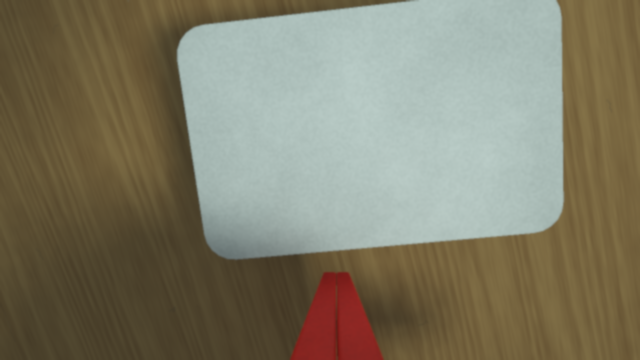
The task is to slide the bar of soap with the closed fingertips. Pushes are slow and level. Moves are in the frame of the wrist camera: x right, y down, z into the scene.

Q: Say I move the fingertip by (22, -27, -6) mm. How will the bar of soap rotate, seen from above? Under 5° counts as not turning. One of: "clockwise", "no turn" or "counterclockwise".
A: counterclockwise

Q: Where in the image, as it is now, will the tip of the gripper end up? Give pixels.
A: (421, 195)

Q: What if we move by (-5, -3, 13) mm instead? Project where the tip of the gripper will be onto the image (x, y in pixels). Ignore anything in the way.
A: (317, 273)

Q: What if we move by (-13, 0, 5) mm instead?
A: (290, 290)

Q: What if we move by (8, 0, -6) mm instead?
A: (369, 299)

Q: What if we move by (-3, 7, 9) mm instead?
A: (323, 311)
